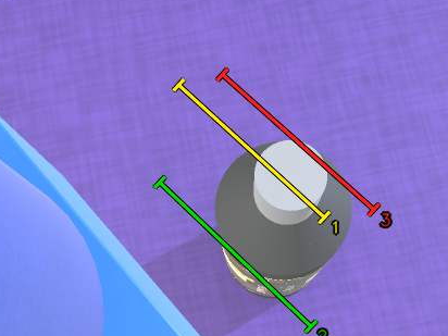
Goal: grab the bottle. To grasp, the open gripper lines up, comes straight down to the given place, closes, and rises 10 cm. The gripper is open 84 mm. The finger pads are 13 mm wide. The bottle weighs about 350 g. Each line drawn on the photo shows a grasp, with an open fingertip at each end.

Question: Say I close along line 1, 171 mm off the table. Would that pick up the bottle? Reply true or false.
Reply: true
